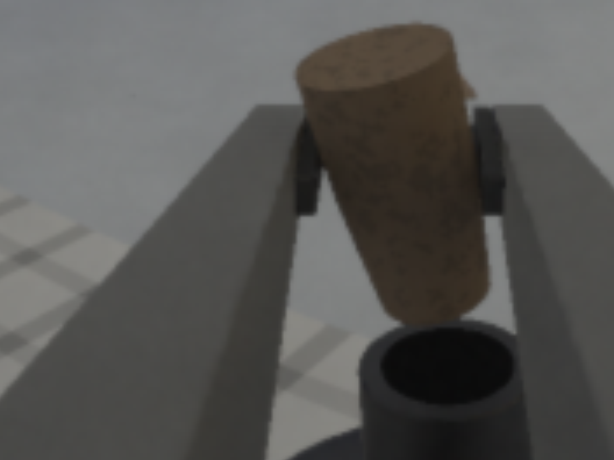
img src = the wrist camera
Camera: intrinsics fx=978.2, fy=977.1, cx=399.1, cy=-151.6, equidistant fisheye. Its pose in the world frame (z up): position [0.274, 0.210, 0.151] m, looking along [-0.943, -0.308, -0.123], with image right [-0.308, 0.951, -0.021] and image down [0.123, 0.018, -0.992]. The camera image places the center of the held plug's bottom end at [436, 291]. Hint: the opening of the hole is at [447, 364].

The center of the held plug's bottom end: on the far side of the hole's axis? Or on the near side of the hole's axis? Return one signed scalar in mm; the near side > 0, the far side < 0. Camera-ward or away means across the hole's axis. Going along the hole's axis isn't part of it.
+0.3
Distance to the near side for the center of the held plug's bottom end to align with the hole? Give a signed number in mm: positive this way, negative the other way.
-0.3
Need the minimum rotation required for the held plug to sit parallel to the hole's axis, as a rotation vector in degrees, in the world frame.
[-11, -5, 0]
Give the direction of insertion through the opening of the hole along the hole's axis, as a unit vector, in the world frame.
[0.00, 0.00, -1.00]
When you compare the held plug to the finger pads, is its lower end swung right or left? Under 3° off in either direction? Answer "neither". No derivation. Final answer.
right
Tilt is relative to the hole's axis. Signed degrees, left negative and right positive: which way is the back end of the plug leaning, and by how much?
-11.8°
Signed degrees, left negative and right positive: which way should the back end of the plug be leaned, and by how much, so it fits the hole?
+11.8°
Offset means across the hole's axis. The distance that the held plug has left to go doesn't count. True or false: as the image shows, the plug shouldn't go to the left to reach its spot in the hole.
True
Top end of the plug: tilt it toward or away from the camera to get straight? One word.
away
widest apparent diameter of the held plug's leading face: 112 px
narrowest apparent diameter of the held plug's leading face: 61 px
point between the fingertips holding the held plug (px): [399, 123]
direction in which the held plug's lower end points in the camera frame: [0.23, 0.96, 0.15]
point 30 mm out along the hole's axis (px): [447, 165]
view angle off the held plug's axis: 55.7°
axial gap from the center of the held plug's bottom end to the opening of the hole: 12.1 mm
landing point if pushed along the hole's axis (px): [436, 366]
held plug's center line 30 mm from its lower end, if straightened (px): [433, 72]
